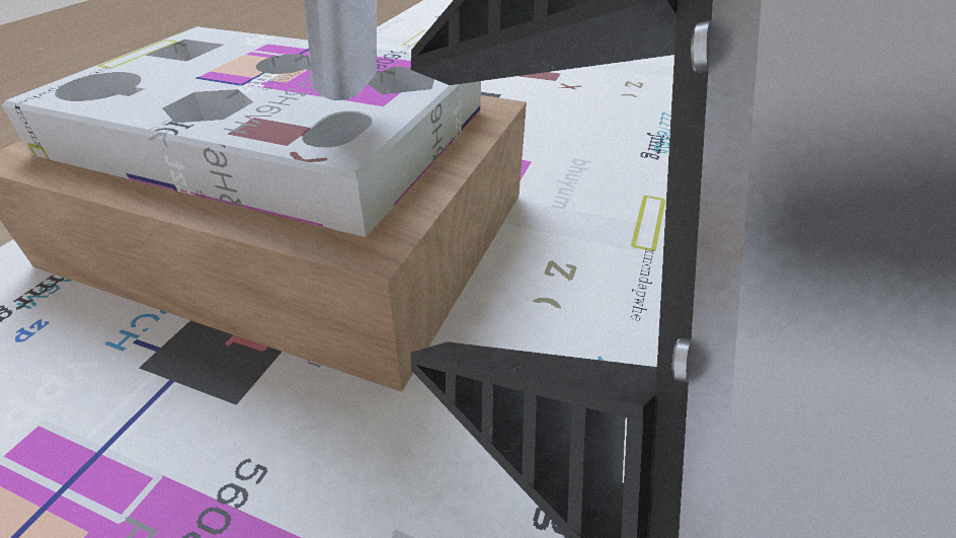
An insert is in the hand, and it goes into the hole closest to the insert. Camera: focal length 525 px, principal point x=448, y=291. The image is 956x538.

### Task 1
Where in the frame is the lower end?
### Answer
x=345, y=80
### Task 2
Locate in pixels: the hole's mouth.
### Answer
x=338, y=128
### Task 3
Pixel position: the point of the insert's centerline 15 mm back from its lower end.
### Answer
x=343, y=34
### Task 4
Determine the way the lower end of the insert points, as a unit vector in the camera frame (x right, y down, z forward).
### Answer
[-0.12, 0.57, 0.81]
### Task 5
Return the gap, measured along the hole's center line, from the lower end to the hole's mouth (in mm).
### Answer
13.3
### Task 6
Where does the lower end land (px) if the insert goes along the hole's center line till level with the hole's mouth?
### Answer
x=351, y=120
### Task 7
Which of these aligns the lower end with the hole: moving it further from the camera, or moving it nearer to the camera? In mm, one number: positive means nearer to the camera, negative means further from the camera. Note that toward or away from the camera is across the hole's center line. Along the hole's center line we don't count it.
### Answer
5.0
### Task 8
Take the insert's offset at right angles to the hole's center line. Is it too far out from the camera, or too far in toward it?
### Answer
Too far out from the camera, 5.0 mm.
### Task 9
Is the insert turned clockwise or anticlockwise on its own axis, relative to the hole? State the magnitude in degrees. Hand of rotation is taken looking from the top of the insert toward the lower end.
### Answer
1.7° anticlockwise
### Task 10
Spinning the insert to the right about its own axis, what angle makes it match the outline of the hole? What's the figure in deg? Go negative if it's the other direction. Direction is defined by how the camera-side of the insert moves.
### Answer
-1.7
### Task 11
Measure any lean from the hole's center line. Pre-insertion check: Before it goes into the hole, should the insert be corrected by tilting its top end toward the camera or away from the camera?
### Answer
Its top end should be tilted 14.4° away from the camera.
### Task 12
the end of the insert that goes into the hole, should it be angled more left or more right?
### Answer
right
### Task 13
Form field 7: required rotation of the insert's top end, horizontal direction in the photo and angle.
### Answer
Left, 5.0°
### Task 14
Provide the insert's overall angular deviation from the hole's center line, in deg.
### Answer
15.3
